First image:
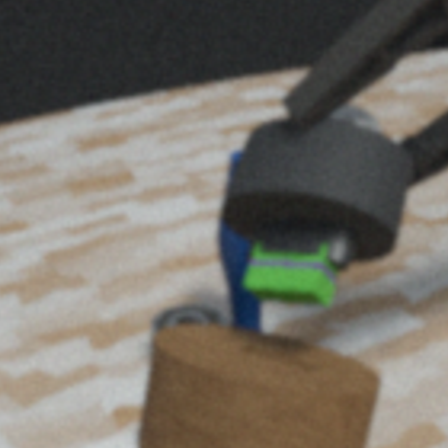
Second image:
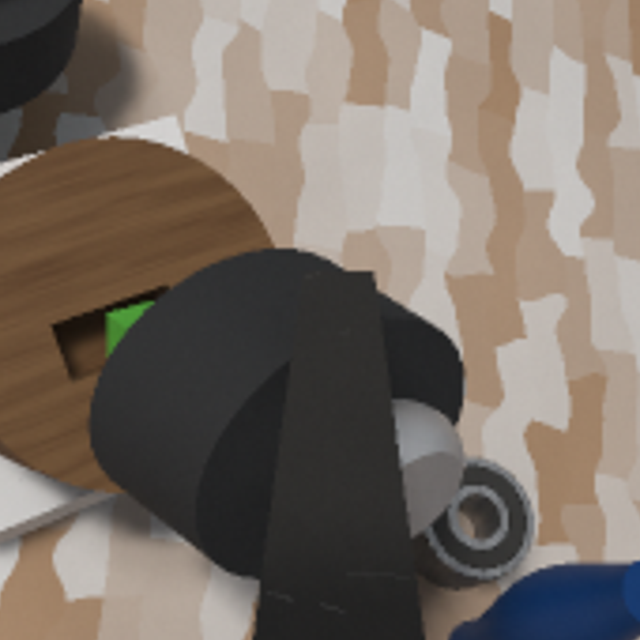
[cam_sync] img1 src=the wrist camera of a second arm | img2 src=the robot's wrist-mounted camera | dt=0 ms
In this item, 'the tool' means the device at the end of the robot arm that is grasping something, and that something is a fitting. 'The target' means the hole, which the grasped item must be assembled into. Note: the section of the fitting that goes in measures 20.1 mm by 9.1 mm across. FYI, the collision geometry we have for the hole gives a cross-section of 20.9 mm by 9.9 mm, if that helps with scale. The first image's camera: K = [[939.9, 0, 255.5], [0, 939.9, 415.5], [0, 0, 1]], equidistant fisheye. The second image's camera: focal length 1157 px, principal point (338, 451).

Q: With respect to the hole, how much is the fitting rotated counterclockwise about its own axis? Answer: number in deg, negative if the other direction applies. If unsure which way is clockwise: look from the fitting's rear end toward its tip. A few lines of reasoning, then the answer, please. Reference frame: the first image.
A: Across its tip, its midline runs from (253, 294) to (319, 299)
Matched to the hole, that would run from (251, 292) to (321, 301)
So it's rolled about 8° clockwise
Answer: -8

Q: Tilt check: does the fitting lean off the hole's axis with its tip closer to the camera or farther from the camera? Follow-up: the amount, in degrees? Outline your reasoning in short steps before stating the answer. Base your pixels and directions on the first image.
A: If it were straight, the fitting would be seen about 81° from end-on
It's seen about 110° from end-on
Its rear end leans 110 - 81 = 29° farther from the camera, so its tip points closer to the camera
Answer: Closer, 29 degrees

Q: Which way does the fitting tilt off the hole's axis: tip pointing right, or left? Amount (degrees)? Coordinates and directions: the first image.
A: Left, 4 degrees

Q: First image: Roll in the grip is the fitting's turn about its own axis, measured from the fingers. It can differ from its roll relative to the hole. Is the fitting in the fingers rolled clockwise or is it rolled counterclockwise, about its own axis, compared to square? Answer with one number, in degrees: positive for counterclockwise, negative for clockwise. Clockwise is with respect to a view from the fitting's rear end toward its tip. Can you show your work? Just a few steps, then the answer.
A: Across its tip, its midline runs from (253, 294) to (319, 299)
Square in the fingers, that would run from (251, 292) to (321, 301)
So it's rolled about 8° clockwise
Answer: -8
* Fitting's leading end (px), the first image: (286, 296)
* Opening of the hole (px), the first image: (280, 358)
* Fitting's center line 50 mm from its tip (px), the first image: (335, 130)
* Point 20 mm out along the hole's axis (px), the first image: (296, 281)
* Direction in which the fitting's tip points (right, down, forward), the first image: [-0.28, 0.94, -0.22]
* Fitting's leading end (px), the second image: (161, 324)
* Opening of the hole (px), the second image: (120, 332)
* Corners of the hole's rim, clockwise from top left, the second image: (50, 324), (167, 284), (186, 340), (71, 383)
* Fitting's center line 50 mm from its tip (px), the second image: (384, 482)
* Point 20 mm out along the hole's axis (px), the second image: (161, 331)
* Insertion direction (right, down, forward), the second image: [-0.47, -0.08, 0.88]
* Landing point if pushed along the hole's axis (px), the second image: (128, 326)
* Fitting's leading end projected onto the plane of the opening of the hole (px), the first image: (273, 356)

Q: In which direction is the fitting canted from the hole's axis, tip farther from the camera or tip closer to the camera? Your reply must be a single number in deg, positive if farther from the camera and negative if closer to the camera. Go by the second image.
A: -17

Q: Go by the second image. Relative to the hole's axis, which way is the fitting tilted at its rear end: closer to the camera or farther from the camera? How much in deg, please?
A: Farther, 17 degrees
